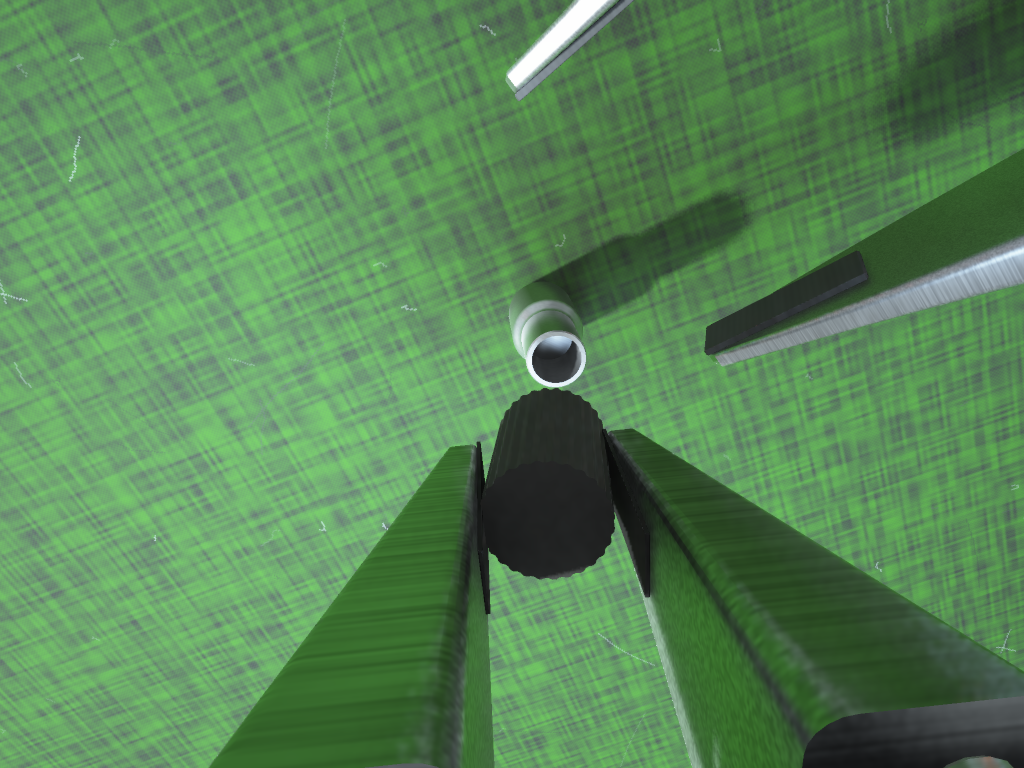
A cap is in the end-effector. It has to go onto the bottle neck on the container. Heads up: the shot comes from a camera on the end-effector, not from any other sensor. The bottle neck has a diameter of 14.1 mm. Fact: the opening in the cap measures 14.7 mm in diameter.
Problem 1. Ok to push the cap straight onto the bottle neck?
No. Swing the cap's rear end 7° right and 5° away from the camera, pivoting on its leading end. Shift the cap 0.53 cm right and 0.17 cm away from the camera. Then guide it straight on.

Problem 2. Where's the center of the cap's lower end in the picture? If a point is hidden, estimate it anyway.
[551, 437]

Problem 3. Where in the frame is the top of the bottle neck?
[556, 359]

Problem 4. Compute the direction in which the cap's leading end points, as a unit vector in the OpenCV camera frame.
[0.08, -0.34, 0.94]

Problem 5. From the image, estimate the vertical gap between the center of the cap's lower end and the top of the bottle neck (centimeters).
3.89 cm

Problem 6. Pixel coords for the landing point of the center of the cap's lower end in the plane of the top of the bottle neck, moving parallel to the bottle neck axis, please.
[532, 359]
